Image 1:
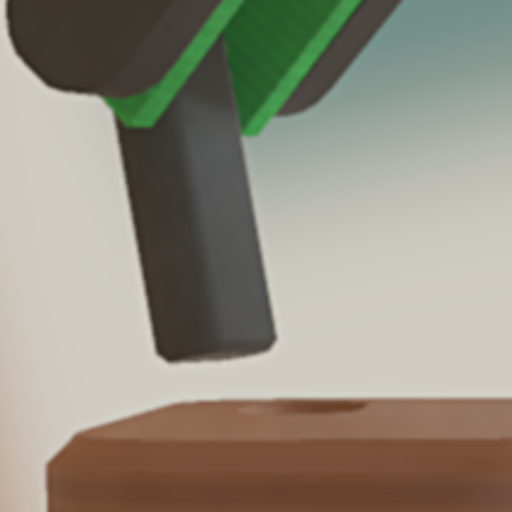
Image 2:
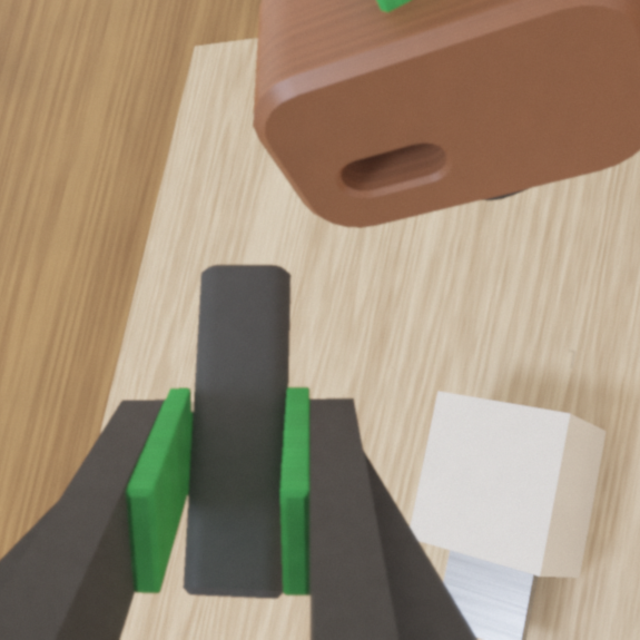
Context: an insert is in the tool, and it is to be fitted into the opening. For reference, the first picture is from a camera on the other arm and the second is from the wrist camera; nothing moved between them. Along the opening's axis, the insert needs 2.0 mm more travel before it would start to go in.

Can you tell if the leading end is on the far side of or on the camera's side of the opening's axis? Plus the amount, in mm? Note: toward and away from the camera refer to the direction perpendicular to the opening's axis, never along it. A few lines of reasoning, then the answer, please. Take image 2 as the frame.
Image 2: leading end at [245, 270], opening at [393, 171]
Image 1: leading end at [220, 357], opening at [305, 407]
Let g be the gap along the axis, d the offset away from image 2's camera, and s the offset to the right in image 2
s ≈ -15.5 mm
In image 2 it looks 9.9 mm out along the axis: 0.77 g + 0.64 d + 0.07 s = 9.9
In image 1 it looks -5.3 mm across the axis (right is positive): -0.87 d - 0.49 s = -5.3
Solving: g = 1.9 mm, d = 14.8 mm
So: 14.8 mm to the far side
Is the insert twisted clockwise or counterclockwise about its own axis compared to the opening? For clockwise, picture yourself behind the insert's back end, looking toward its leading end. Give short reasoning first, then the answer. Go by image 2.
Across its leading end, its midline runs from [207, 270] to [285, 270]
Matched to the opening, that would run from [211, 275] to [281, 264]
So it's rolled about 22° clockwise
So: clockwise
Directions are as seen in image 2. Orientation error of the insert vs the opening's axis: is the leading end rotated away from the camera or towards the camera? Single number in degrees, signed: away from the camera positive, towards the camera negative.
-11
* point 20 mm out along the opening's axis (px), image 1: [301, 20]
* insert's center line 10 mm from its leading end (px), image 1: [192, 201]
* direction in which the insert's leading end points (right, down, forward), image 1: [0.18, 0.98, -0.06]
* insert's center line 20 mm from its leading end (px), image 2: [239, 442]
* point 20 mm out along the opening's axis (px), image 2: [401, 347]
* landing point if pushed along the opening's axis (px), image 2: [246, 255]
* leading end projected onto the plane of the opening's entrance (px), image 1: [220, 389]
